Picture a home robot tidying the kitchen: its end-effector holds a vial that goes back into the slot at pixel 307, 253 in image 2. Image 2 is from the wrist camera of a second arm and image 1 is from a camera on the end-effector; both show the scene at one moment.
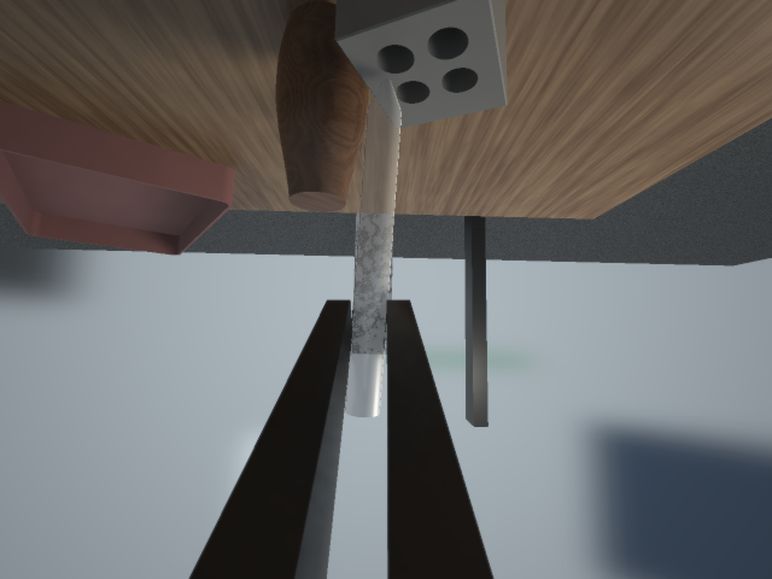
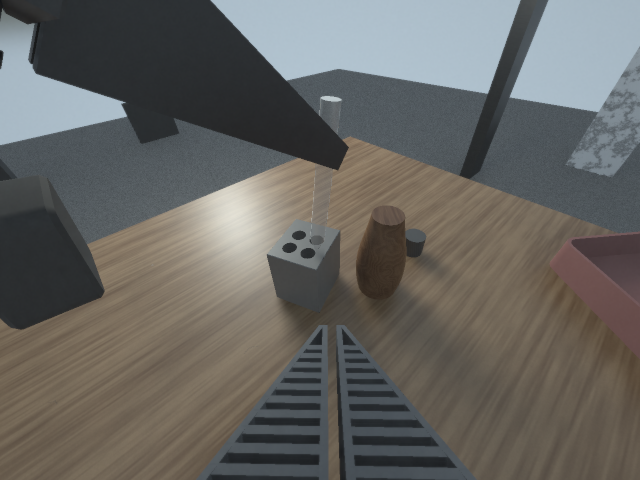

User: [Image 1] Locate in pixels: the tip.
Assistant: [386, 81]
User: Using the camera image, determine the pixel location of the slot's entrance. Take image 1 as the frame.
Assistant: [395, 59]
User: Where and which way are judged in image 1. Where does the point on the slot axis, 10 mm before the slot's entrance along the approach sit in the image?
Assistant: [394, 91]
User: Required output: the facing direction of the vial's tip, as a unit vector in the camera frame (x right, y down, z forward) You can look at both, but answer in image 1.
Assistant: [0.07, -1.00, 0.02]
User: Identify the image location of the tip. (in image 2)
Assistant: [316, 248]
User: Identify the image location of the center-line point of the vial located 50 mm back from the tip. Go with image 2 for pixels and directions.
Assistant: [322, 189]
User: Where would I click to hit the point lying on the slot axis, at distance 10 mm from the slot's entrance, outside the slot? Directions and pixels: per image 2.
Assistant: [306, 243]
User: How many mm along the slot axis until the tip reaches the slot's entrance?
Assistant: 1.8 mm
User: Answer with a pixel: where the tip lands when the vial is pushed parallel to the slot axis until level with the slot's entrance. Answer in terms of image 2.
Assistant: [316, 250]
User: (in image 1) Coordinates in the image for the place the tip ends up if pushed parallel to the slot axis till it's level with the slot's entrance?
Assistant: [386, 76]
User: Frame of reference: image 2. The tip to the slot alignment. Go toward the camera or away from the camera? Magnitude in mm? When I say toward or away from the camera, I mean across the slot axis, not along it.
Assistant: toward, 2.2 mm
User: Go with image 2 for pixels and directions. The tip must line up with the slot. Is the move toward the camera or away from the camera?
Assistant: toward
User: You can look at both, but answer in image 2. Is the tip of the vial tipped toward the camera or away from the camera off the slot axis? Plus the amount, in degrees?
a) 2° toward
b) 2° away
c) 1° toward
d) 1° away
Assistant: a
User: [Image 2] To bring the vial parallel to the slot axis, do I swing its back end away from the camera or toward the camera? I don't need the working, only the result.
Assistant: toward
